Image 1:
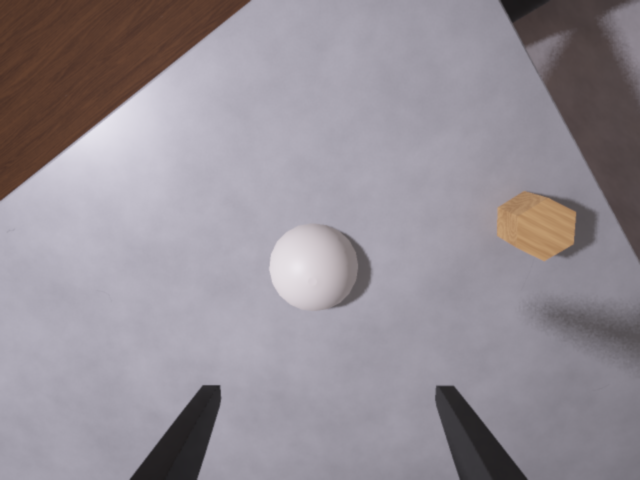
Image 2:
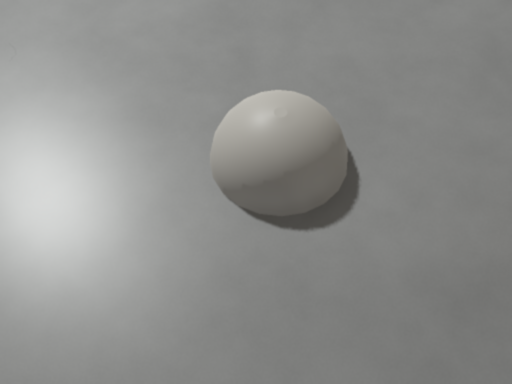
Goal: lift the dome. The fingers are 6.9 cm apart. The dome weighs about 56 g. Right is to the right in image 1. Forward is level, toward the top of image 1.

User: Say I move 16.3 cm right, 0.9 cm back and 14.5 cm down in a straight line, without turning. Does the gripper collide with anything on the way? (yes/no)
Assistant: no
